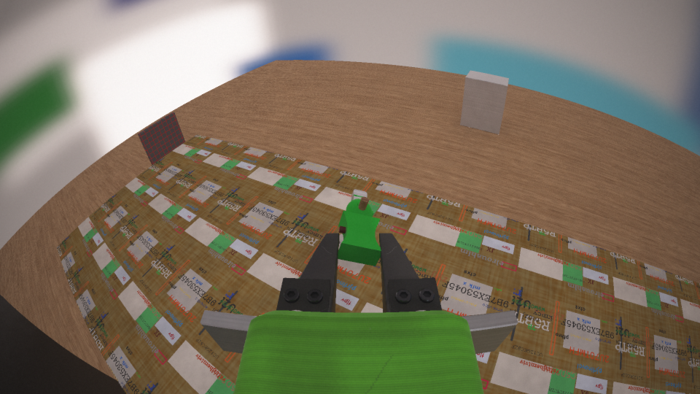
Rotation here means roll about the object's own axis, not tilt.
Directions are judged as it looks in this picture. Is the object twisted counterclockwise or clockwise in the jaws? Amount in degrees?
Clockwise, 17°
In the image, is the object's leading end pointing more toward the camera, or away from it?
Away
